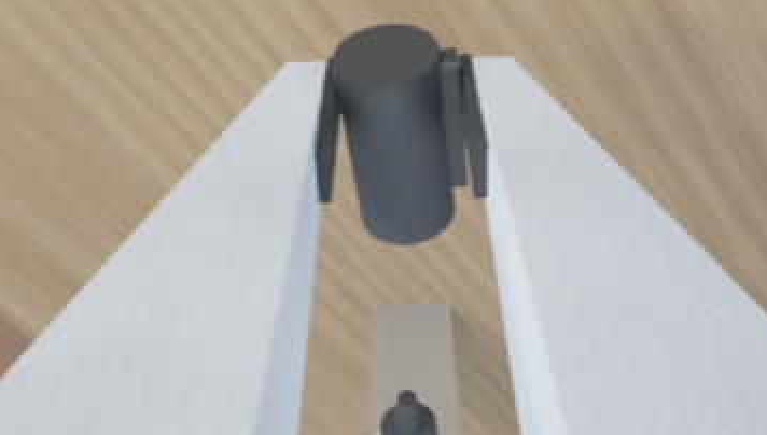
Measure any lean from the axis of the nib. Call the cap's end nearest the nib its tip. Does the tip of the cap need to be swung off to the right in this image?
No.

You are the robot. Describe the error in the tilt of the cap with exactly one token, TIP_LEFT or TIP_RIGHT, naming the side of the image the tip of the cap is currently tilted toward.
TIP_RIGHT

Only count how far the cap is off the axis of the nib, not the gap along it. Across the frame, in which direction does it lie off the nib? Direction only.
right

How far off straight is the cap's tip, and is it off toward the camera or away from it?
7°, away from the camera

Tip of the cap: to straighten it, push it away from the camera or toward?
Toward

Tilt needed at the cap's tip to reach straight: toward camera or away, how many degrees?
Toward, 7°
